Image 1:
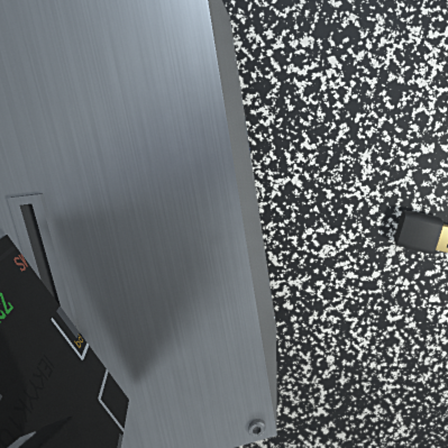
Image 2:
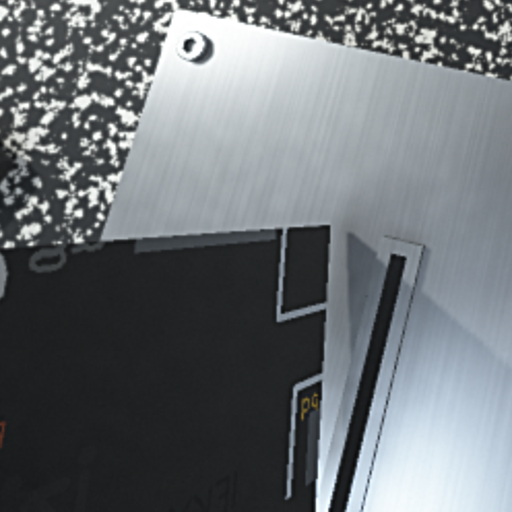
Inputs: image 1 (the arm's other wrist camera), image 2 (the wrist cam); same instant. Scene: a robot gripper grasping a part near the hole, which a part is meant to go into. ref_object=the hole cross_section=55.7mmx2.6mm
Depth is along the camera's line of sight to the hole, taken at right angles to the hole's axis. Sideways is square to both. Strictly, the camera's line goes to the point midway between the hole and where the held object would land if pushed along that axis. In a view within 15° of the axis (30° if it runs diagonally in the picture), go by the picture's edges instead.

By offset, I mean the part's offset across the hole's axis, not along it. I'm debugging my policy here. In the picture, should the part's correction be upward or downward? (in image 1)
Upward
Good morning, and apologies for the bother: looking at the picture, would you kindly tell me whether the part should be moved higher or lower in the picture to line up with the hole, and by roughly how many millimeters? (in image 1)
Higher, by 5.9 mm
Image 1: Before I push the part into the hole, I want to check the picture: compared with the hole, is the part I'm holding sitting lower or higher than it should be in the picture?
lower
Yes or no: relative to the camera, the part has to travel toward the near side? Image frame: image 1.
No
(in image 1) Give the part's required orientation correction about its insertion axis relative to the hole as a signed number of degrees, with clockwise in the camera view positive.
15°
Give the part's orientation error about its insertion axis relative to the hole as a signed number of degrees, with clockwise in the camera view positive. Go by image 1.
-15°
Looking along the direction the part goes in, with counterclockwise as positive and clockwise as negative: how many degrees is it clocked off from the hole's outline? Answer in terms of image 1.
15°
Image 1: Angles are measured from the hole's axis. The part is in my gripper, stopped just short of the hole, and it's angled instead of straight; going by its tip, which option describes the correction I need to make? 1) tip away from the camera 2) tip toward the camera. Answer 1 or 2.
2
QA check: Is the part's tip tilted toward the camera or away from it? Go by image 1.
The tip is tilted 11° away from the camera.
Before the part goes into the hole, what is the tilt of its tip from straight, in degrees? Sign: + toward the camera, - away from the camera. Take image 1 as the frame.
-11°
